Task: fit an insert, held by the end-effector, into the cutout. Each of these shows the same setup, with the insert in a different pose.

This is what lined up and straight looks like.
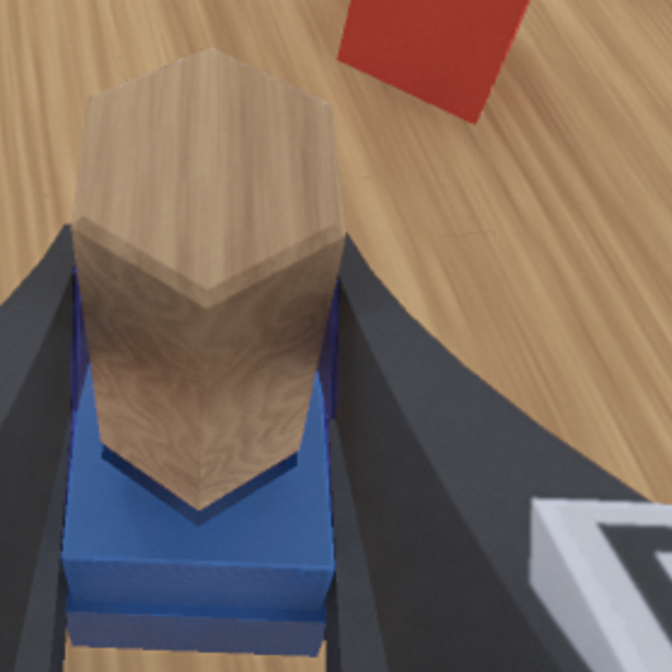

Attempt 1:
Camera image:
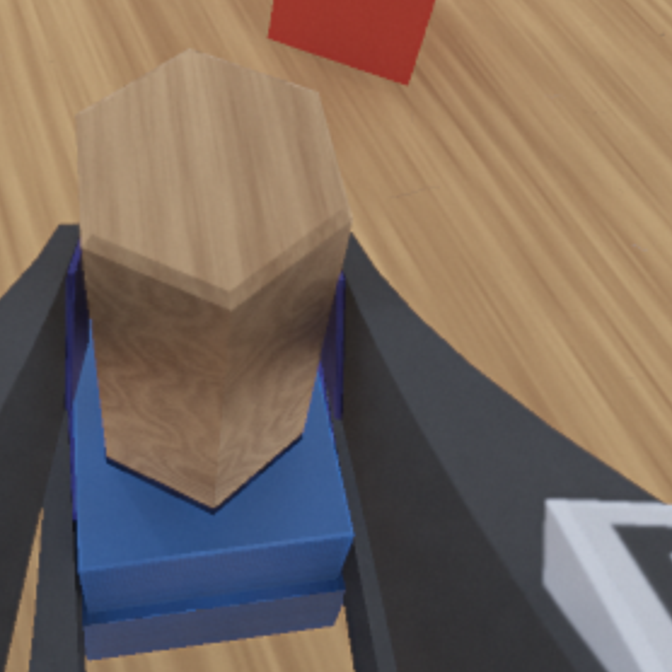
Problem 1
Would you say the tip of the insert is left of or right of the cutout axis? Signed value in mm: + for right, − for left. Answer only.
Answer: 0
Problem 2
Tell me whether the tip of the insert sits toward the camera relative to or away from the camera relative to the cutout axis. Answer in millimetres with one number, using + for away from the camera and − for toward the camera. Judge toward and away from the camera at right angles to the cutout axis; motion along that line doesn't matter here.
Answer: 0
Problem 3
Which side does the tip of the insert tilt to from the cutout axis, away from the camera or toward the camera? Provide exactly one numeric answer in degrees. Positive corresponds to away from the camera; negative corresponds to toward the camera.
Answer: 0

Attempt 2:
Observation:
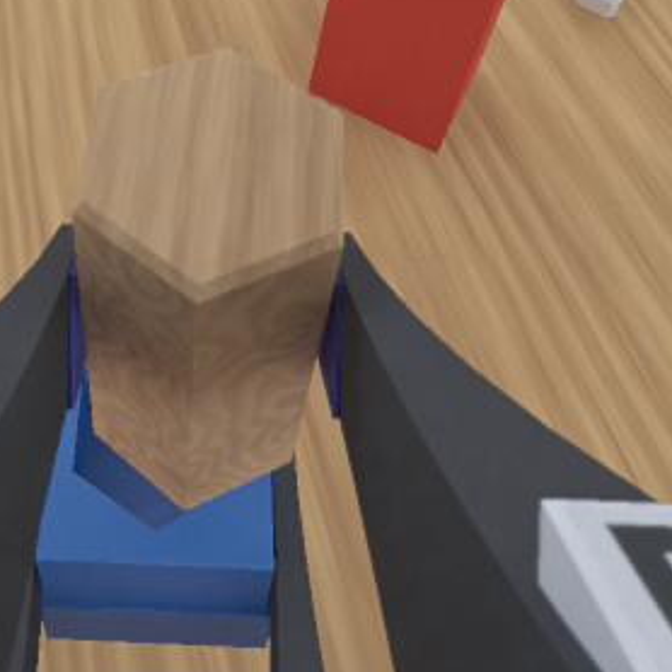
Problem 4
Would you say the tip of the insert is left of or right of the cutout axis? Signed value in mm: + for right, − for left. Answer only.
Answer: +6
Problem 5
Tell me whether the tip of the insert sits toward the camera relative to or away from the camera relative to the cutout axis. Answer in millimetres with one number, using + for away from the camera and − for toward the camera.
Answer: -6
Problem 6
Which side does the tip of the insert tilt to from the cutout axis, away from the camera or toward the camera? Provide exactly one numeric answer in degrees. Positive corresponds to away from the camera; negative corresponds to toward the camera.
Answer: 0

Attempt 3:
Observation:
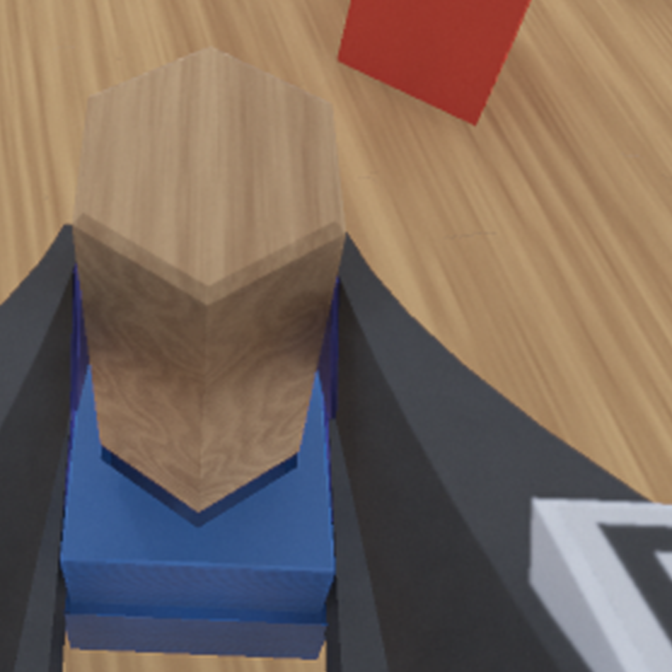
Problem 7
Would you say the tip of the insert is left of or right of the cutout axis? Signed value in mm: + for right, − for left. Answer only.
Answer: 0
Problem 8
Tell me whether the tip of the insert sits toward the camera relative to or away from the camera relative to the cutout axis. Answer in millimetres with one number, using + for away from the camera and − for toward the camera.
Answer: 0
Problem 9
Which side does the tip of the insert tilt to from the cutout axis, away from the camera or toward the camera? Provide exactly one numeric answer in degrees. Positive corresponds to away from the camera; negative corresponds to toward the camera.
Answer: 0

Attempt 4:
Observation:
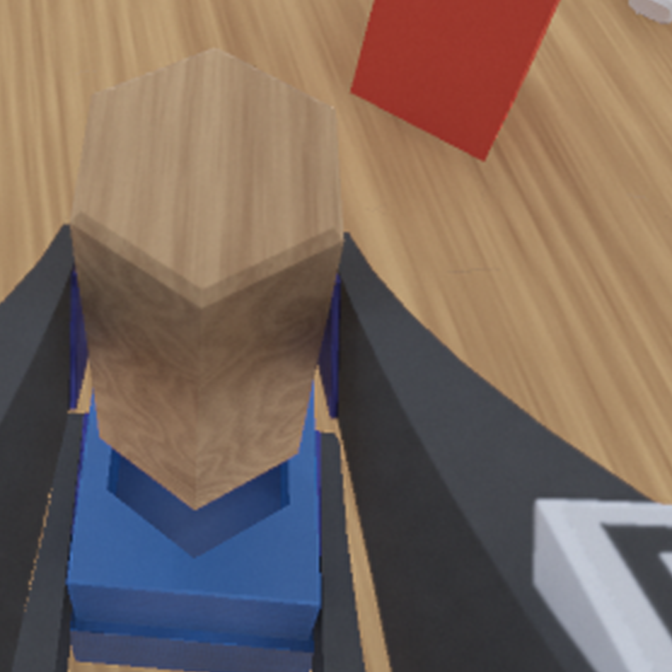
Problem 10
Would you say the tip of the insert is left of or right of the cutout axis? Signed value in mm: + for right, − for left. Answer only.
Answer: 0
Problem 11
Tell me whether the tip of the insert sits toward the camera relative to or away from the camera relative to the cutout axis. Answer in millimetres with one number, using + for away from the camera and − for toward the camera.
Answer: 0
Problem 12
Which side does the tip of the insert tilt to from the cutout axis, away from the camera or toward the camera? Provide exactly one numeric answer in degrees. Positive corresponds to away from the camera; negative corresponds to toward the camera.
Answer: 0

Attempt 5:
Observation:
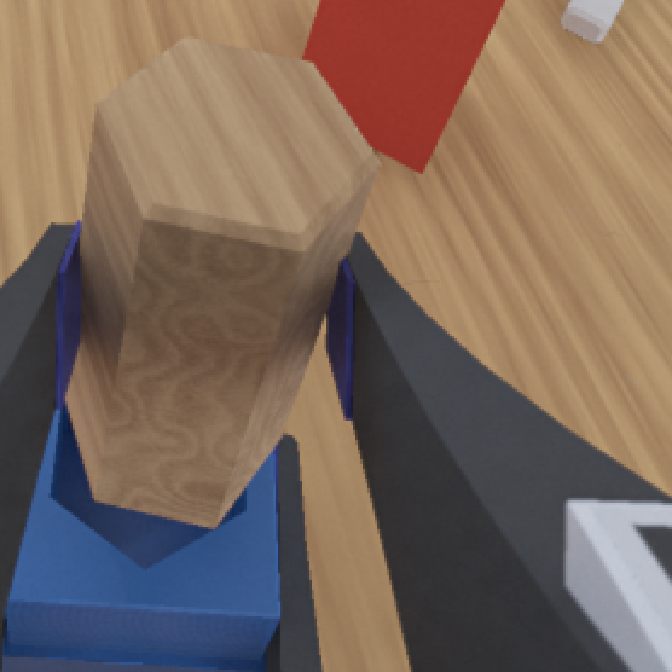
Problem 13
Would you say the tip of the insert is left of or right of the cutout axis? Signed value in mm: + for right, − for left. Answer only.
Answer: +2
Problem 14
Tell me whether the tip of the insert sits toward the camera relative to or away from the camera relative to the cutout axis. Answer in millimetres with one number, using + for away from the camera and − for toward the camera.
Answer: 0
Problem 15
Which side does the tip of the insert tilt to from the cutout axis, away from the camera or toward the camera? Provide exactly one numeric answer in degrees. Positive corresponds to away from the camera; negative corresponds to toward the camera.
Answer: -6

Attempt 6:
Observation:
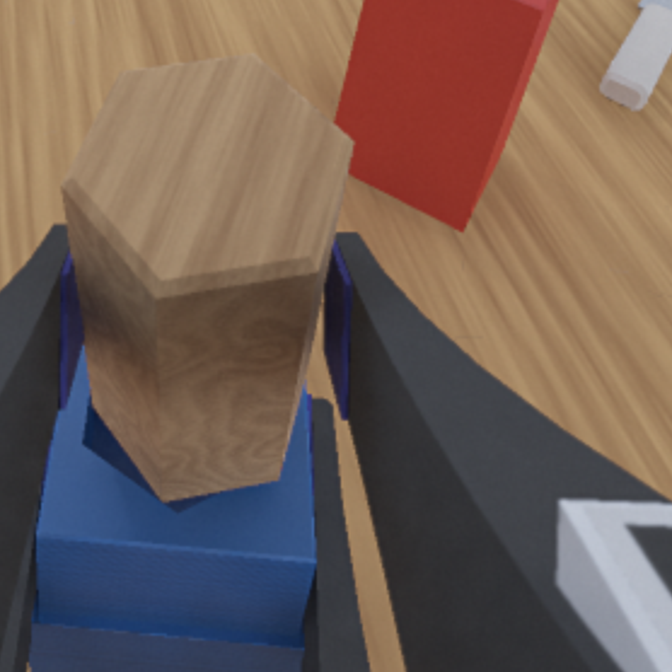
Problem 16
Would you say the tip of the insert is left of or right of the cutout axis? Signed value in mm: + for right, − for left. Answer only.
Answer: +3
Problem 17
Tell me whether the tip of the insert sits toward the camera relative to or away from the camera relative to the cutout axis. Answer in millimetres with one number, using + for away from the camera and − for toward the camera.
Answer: 0
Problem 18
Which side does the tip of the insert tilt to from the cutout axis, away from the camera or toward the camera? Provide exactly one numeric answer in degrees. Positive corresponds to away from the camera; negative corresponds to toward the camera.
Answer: +11

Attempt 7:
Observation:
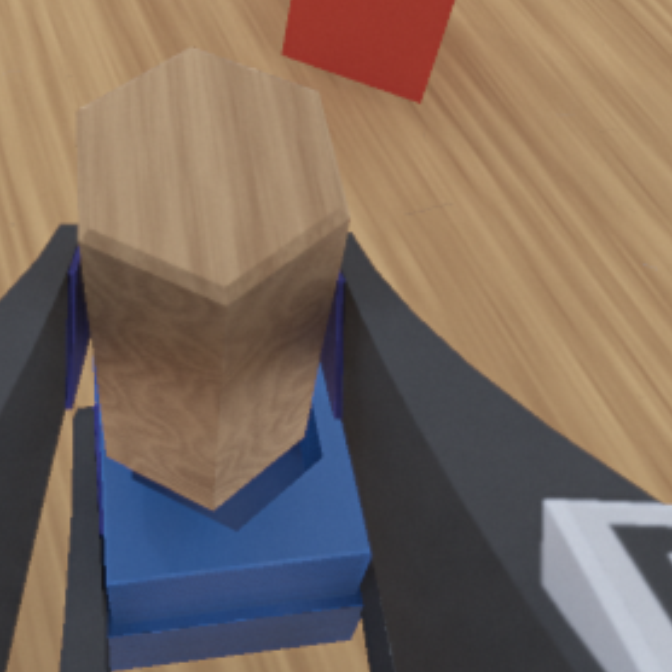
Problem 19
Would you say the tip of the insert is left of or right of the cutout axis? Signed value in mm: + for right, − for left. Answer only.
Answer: -3
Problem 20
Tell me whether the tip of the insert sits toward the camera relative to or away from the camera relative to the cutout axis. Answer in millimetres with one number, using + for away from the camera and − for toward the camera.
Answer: -1
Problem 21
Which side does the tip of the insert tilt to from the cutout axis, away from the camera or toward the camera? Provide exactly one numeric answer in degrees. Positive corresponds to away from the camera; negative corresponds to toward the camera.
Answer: 0
